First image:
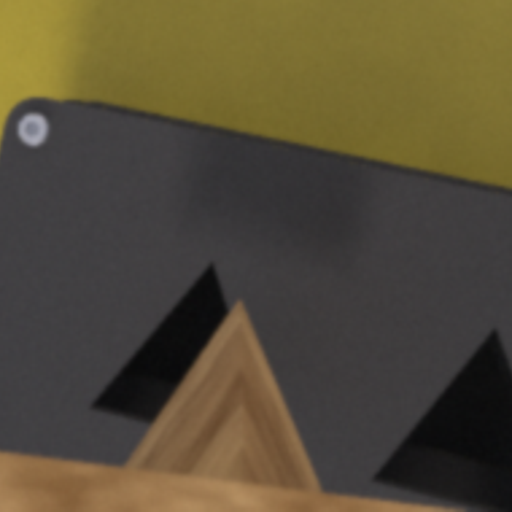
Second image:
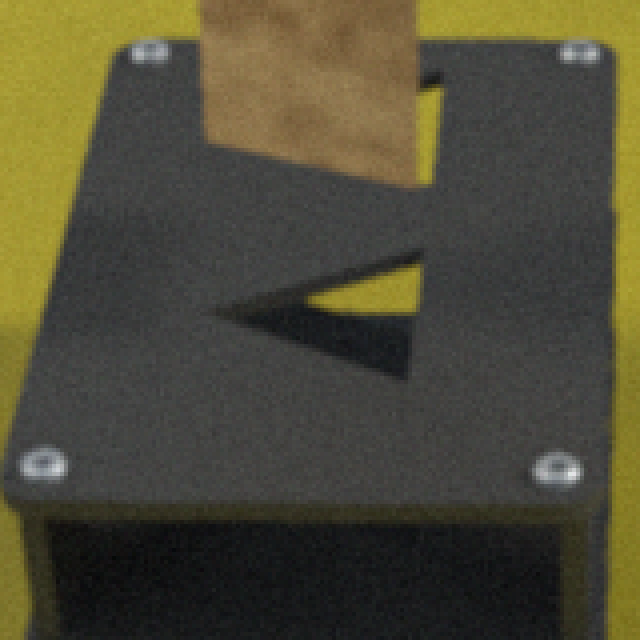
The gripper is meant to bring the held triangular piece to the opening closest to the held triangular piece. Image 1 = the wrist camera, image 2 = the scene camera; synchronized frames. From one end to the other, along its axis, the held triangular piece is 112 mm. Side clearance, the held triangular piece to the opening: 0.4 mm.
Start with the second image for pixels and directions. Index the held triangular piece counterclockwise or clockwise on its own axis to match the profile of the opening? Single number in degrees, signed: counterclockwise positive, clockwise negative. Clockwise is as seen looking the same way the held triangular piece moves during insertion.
-5

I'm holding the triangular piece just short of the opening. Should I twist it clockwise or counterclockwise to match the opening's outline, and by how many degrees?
Clockwise, 5 degrees.

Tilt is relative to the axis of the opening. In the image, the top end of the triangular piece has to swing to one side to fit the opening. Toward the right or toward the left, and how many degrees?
Toward the left, 2°

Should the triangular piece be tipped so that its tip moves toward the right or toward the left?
Its tip should move toward the right.

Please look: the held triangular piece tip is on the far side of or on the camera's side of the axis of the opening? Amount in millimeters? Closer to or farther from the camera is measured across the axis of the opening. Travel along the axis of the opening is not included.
Far side, 8.0 mm

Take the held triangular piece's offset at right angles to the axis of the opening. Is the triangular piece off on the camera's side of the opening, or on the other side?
the other side

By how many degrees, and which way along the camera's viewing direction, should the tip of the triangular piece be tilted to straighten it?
5° away from the camera

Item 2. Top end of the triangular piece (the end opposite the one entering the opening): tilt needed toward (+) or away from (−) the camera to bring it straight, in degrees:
5°
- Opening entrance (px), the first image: (191, 373)
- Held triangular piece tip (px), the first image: (228, 423)
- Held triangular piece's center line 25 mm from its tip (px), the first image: (226, 491)
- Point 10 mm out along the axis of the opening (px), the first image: (182, 389)
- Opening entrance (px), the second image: (344, 312)
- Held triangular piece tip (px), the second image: (345, 138)
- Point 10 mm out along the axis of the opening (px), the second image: (340, 241)
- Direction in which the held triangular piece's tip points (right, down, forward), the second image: [0.00, 0.79, 0.62]
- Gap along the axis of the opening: 19.5 mm
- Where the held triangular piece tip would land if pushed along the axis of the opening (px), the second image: (353, 277)
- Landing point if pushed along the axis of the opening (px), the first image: (239, 389)
